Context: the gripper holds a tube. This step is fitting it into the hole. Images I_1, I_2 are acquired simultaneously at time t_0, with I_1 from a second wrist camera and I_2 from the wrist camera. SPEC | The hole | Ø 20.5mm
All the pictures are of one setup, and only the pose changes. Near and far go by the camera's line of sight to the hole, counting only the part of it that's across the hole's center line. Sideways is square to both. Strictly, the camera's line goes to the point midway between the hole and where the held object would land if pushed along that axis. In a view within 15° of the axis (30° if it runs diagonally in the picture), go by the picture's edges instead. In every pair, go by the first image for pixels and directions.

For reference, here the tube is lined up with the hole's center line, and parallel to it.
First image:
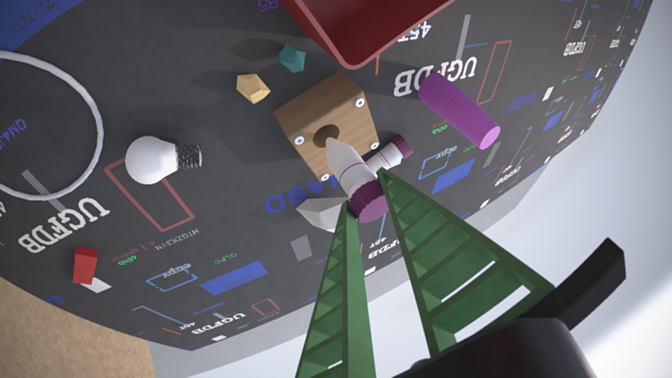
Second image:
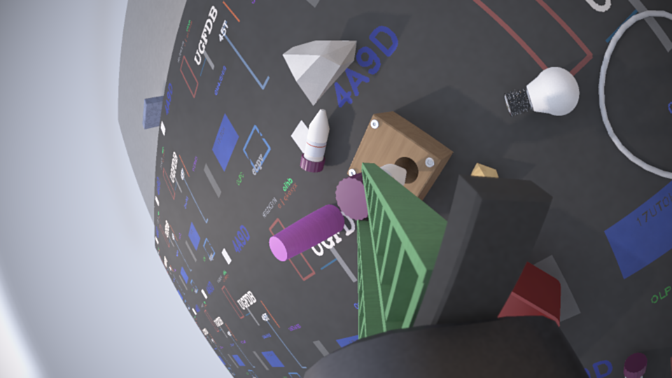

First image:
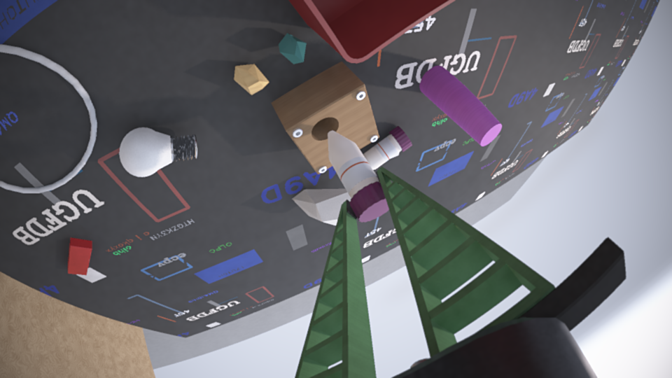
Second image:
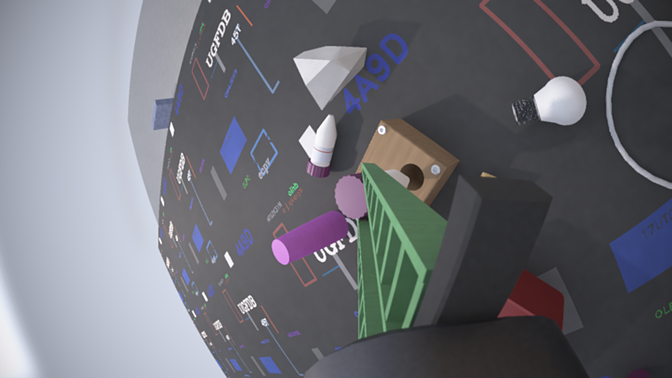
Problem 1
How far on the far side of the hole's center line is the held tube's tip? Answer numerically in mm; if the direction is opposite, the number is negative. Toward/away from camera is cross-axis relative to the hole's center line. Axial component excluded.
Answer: 0.9
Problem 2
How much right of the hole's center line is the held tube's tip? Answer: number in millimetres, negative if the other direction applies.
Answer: 1.6
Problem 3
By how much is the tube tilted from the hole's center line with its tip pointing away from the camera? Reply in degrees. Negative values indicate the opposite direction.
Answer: -3

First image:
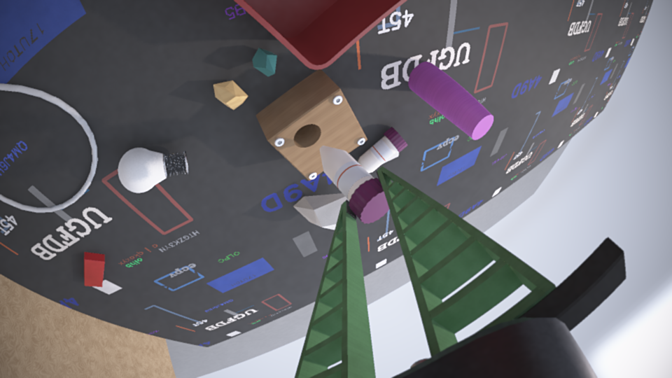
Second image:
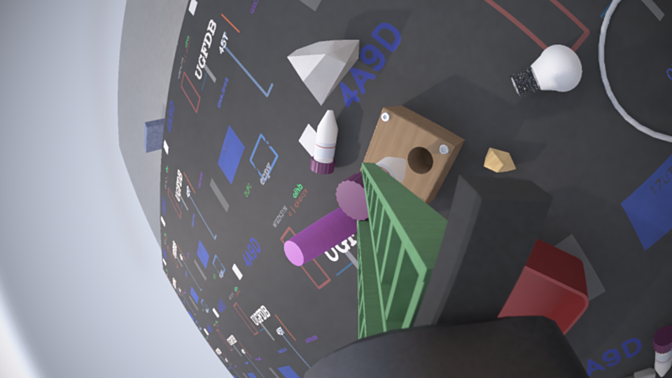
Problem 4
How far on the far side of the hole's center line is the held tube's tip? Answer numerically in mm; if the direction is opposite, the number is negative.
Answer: 8.1
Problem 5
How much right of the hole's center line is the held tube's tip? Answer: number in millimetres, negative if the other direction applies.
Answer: 4.0
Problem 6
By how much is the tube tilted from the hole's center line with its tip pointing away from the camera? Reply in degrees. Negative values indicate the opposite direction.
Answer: 3

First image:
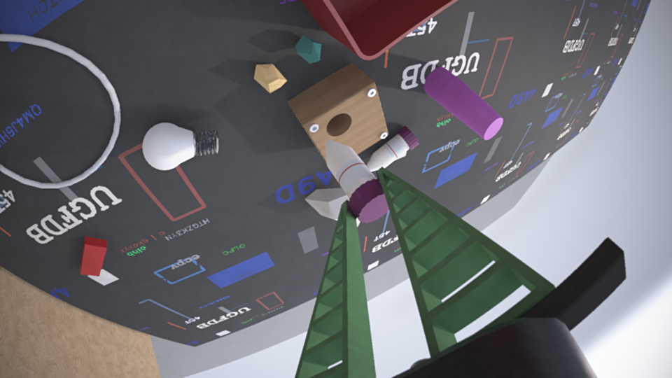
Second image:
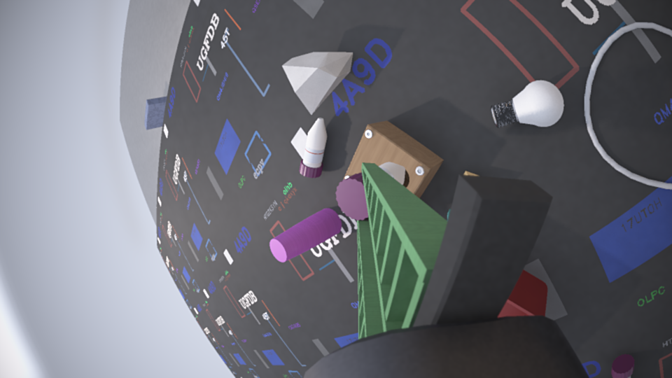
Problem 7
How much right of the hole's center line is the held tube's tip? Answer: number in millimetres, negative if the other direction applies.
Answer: -13.4
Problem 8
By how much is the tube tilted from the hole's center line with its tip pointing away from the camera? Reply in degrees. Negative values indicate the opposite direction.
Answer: 2
